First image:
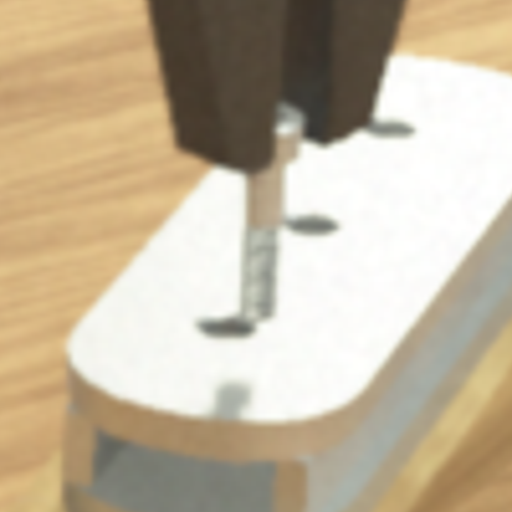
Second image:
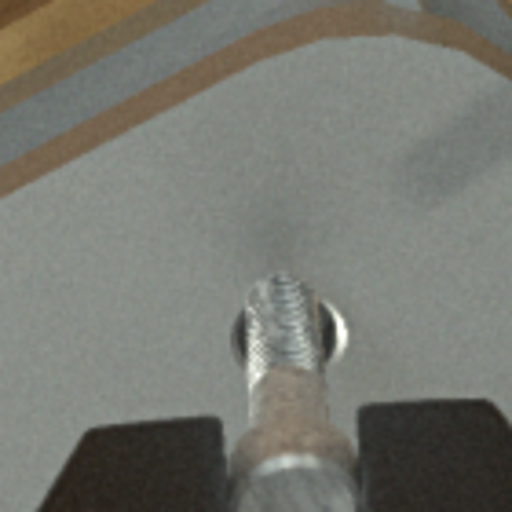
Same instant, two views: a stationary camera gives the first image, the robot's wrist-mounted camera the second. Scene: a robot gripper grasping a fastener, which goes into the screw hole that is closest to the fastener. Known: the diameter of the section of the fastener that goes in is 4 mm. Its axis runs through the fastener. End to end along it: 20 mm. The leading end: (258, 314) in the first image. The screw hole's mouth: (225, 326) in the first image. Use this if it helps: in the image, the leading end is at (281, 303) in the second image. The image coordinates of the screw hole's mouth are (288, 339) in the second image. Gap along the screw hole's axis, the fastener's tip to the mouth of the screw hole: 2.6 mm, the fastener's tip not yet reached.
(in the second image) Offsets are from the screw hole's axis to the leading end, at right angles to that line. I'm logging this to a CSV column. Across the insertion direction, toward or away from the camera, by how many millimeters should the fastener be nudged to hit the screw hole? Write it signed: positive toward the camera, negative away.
-4
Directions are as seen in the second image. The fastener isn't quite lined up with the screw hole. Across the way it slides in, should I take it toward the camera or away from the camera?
away
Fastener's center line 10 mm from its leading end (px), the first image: (263, 214)
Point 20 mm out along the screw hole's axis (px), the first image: (236, 127)
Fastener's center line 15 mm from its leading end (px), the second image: (292, 458)
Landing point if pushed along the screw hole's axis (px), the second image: (279, 279)
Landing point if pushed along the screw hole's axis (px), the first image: (256, 340)
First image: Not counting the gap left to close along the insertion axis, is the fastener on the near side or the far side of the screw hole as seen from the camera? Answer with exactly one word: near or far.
near
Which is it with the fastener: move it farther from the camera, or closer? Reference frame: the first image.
Move it farther from the camera, 2 mm.
